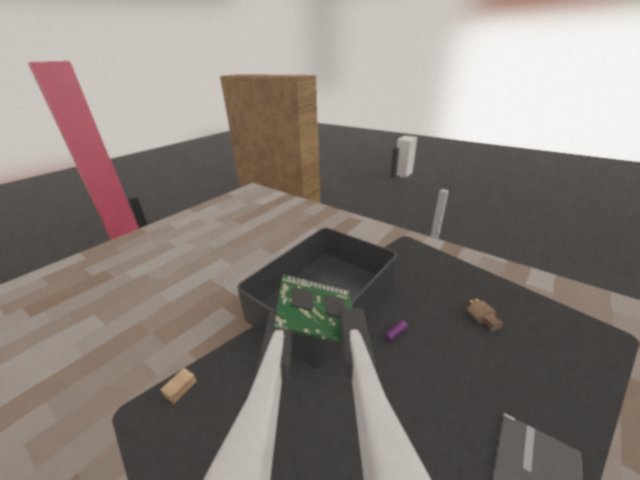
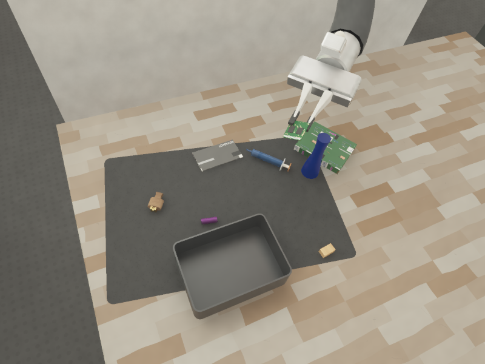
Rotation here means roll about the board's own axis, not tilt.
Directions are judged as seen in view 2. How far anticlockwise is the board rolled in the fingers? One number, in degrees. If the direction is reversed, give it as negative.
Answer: 17

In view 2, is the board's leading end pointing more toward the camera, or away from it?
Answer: toward

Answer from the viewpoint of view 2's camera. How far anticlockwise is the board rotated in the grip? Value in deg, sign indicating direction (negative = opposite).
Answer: 17

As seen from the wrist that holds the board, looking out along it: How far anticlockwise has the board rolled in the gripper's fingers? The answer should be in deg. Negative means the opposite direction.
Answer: -17

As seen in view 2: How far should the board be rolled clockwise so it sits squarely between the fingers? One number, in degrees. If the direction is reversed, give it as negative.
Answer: 17
